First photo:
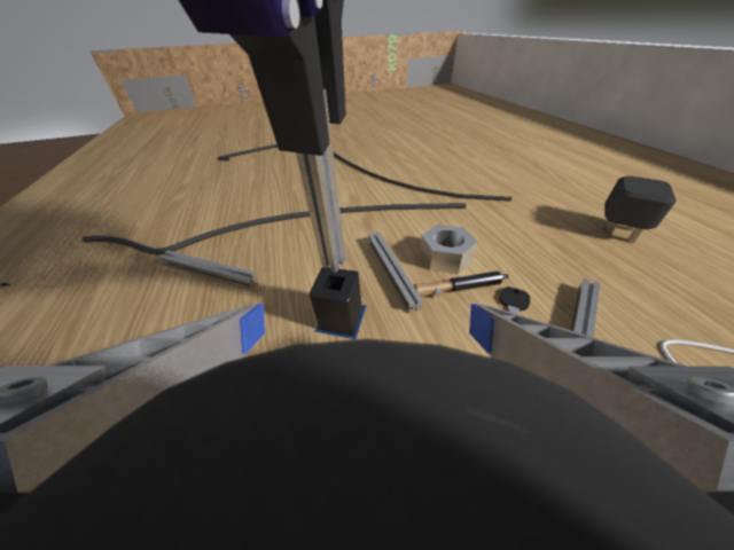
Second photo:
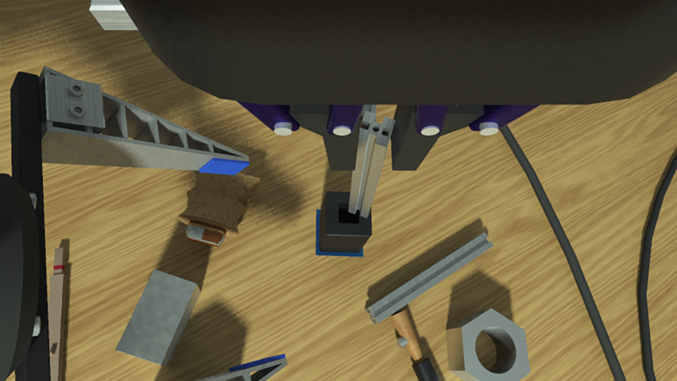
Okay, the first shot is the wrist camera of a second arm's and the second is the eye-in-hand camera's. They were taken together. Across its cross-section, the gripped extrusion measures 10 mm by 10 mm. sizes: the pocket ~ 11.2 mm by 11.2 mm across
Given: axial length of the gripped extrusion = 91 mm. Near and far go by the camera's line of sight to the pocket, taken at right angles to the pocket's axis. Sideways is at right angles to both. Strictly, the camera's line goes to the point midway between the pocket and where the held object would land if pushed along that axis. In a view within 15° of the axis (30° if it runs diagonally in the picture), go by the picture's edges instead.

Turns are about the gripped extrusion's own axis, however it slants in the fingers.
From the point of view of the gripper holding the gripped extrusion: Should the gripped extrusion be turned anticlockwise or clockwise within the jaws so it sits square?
Anticlockwise
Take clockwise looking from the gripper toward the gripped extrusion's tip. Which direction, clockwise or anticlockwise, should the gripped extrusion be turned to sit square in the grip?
Anticlockwise
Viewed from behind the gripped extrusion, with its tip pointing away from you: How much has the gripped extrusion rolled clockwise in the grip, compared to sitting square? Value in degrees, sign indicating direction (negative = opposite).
+19
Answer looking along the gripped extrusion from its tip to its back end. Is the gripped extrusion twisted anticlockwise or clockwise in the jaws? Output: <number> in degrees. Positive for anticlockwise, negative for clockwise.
+19
